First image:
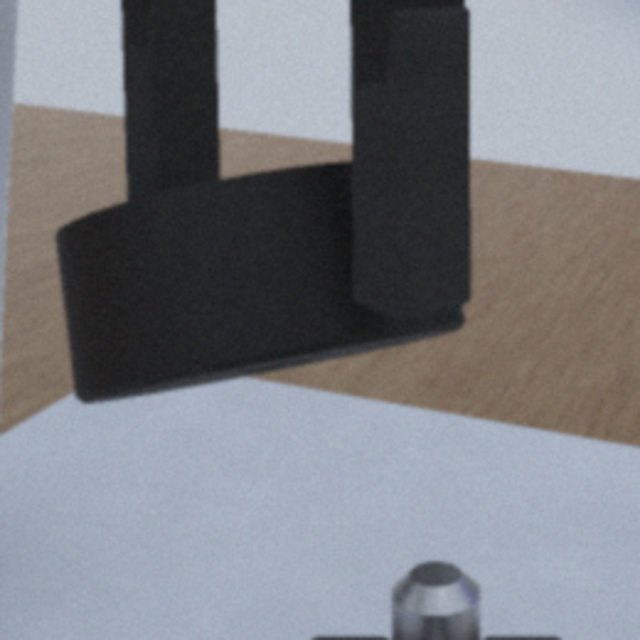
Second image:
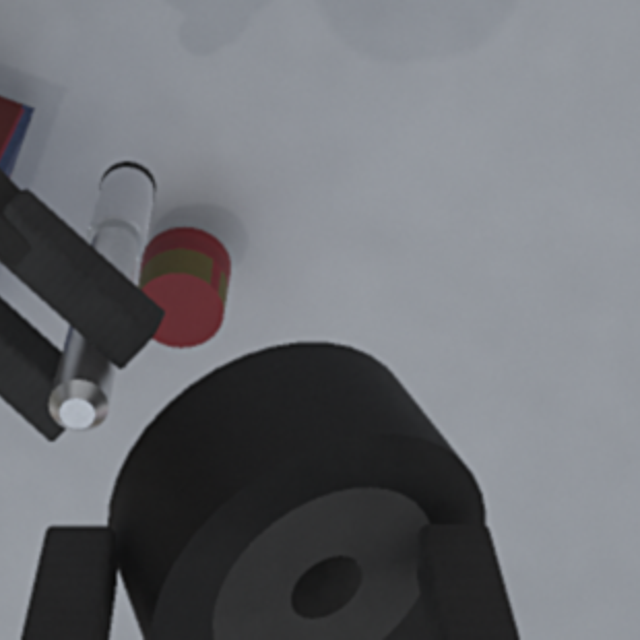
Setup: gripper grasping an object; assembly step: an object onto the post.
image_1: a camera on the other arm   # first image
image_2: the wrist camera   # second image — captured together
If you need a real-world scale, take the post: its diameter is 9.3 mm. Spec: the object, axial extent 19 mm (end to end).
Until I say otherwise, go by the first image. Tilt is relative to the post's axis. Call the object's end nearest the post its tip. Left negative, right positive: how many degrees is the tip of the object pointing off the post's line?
9°
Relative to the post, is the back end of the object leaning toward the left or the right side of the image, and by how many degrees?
Toward the left side, 9 degrees
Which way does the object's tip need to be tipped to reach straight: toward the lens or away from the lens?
Away from the lens, by 21°.
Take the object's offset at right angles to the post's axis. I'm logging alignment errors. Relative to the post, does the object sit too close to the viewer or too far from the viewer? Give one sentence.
It sits too far from the viewer.
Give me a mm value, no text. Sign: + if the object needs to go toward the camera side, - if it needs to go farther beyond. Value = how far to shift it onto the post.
22.6
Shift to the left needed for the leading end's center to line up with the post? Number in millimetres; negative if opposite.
-17.4
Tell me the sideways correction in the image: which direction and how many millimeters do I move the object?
Right, 17.4 mm
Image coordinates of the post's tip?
(435, 573)
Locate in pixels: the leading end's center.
(275, 366)
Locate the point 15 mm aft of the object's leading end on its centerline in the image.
(255, 241)
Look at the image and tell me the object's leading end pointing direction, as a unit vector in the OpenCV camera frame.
[0.19, 0.95, -0.25]
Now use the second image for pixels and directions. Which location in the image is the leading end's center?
(265, 478)
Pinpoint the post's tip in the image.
(77, 413)
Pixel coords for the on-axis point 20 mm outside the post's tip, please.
(56, 506)
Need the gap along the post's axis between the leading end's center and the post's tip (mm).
14.5 mm
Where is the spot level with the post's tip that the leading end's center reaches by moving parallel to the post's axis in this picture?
(264, 413)
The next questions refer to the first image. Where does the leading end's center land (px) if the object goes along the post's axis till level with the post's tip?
(277, 484)
